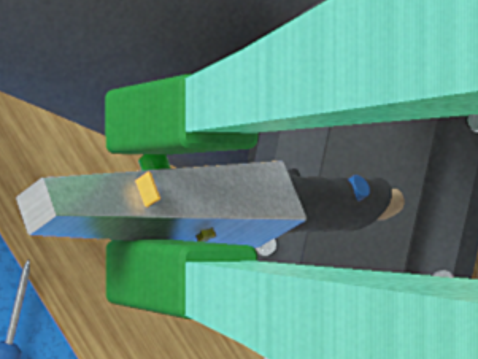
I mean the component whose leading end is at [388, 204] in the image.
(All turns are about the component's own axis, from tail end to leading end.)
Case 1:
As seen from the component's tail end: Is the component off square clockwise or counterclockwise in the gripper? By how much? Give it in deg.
27° counterclockwise
